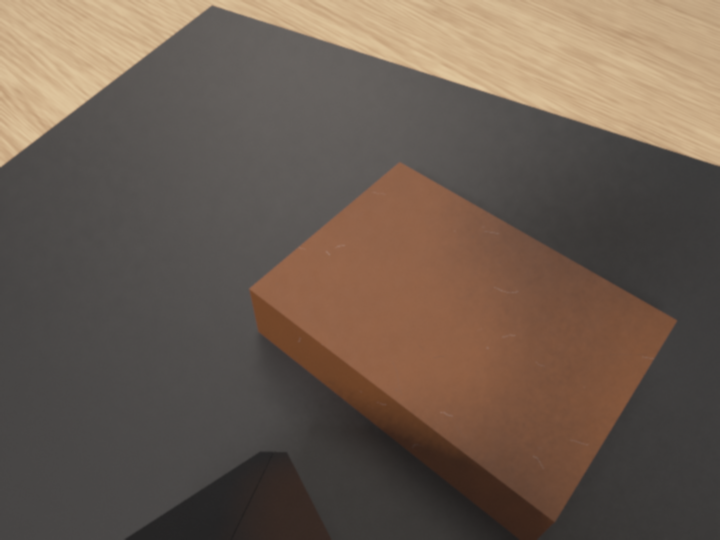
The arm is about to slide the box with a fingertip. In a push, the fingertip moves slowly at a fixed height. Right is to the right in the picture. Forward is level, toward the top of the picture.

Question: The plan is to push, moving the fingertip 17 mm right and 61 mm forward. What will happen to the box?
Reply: It slides, and turns clockwise by about 20° (seen from above).

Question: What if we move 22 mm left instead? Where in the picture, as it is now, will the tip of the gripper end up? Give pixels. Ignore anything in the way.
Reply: [190, 478]
